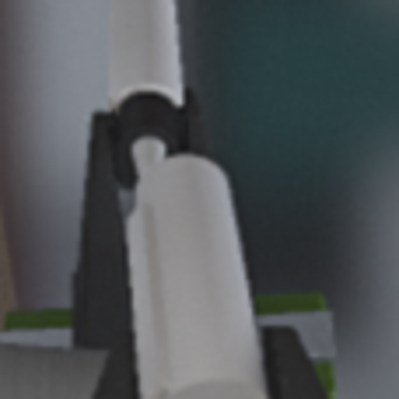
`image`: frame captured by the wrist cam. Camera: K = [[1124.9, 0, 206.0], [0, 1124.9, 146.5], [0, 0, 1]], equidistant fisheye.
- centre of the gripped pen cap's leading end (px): [181, 191]
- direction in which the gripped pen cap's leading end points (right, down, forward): [-0.10, -0.59, 0.80]
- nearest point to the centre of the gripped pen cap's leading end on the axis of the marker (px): [153, 250]
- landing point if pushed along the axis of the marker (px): [175, 118]
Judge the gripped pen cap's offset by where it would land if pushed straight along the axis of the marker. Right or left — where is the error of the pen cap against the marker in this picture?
Right
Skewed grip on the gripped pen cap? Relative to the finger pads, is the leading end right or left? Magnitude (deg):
left, 4°
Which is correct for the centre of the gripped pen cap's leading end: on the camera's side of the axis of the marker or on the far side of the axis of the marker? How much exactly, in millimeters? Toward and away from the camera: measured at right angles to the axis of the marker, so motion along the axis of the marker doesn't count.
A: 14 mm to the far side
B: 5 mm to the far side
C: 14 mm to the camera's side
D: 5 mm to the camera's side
C
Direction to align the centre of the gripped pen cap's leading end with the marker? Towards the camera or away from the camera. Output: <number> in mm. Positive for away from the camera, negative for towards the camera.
14
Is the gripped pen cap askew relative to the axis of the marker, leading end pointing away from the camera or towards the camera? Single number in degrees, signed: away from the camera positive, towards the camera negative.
0
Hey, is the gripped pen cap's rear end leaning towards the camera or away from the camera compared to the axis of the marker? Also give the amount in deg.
0°
